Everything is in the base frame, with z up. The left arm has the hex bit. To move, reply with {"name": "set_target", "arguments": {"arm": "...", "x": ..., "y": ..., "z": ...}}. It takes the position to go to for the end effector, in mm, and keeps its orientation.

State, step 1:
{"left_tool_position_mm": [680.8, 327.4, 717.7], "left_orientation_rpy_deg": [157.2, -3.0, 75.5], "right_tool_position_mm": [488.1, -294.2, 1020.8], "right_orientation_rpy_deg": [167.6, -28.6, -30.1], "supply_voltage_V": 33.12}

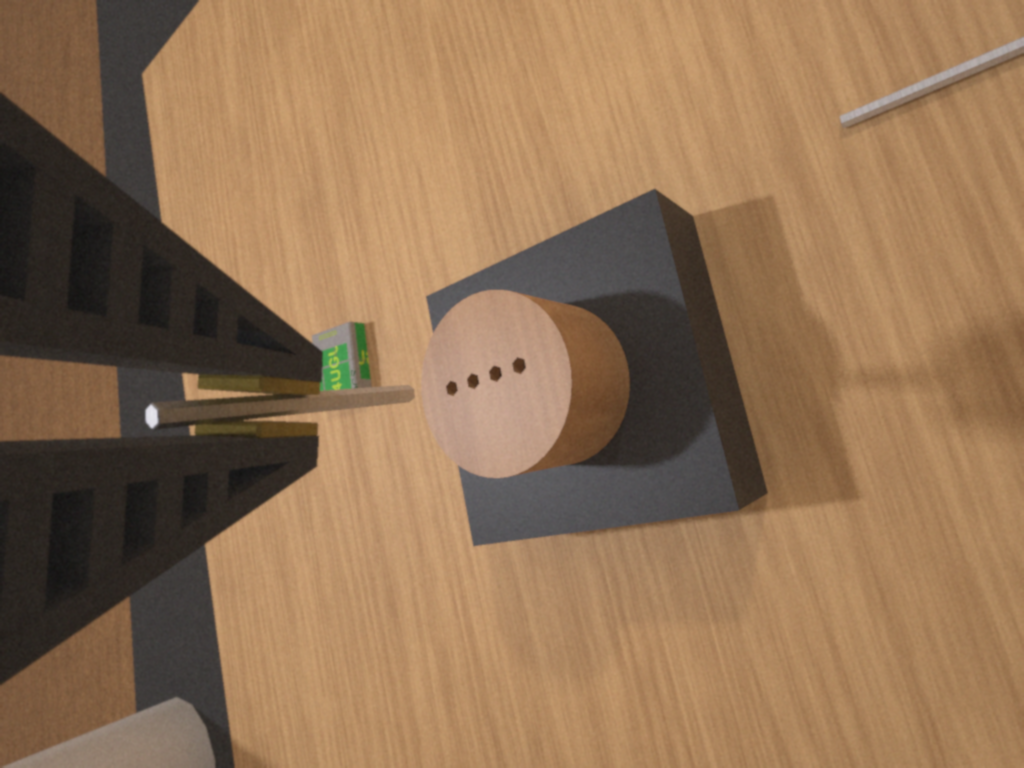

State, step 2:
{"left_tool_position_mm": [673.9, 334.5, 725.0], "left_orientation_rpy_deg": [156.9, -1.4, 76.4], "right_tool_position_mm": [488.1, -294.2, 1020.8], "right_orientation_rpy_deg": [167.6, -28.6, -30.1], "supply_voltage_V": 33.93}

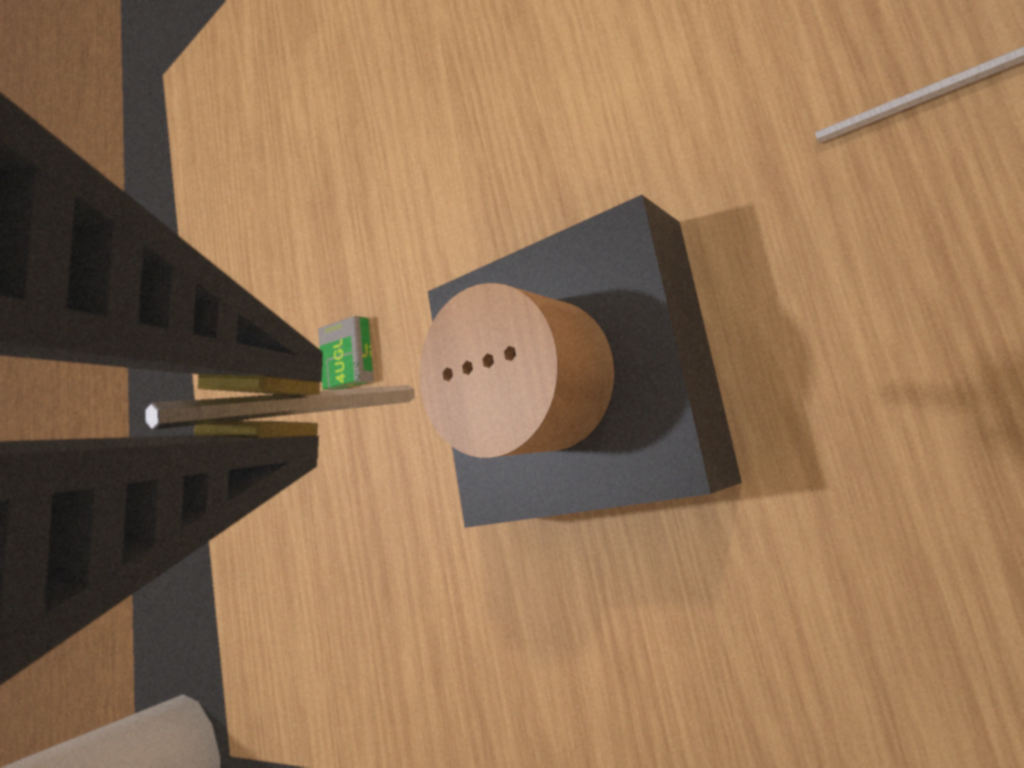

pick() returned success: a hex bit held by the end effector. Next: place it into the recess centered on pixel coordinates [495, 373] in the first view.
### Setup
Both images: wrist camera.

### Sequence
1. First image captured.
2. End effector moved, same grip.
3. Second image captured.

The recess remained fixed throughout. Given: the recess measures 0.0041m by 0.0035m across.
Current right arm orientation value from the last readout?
[167.6, -28.6, -30.1]
